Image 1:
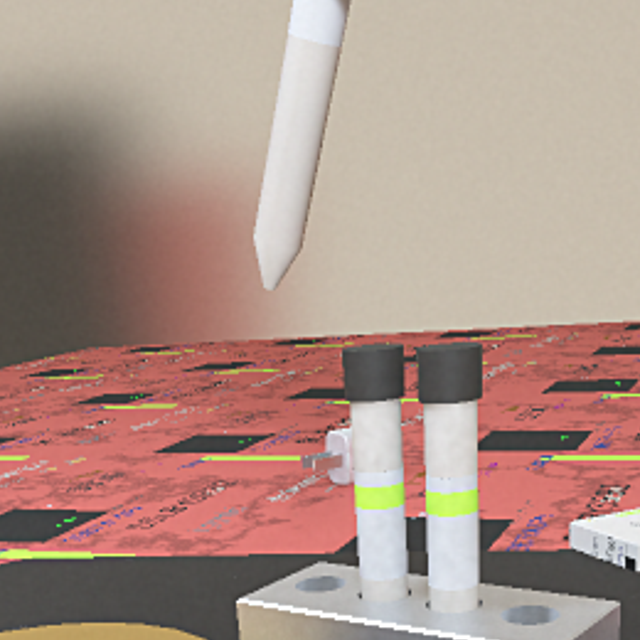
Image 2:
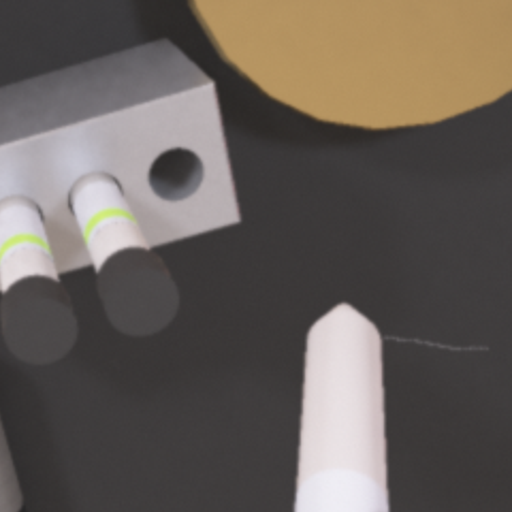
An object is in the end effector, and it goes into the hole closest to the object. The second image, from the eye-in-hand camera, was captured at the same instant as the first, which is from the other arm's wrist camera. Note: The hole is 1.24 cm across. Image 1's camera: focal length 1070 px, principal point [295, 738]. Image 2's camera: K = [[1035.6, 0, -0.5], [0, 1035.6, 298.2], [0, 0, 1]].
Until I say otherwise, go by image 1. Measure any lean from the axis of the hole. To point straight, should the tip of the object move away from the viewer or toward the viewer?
toward

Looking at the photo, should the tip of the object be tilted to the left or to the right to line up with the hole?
To the right.

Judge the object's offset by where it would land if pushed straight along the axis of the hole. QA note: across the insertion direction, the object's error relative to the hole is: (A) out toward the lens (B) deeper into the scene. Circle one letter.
B

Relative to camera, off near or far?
Far

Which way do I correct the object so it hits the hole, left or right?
right
